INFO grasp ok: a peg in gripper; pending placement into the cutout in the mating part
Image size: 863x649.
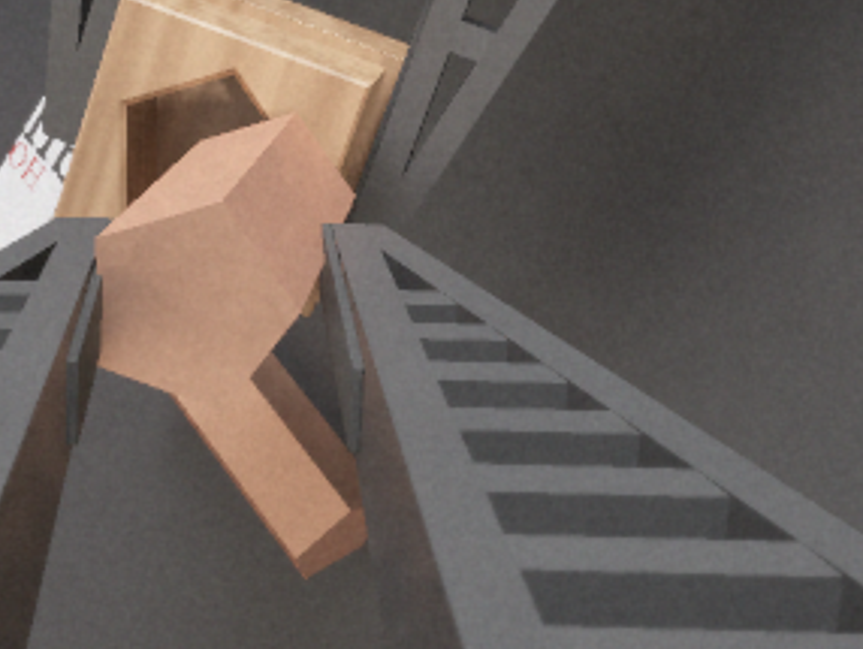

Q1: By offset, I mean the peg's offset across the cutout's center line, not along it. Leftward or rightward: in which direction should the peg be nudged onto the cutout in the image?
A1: Leftward
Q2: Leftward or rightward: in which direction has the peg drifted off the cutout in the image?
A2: Rightward
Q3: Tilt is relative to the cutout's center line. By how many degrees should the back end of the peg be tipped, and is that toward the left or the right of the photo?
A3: 1.9°, toward the left.
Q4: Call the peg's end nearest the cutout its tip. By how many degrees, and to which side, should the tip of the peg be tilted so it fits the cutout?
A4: 1.9° to the right
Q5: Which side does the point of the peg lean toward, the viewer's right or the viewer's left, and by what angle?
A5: The viewer's left, 1.9°
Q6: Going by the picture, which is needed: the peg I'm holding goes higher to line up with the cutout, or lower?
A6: higher
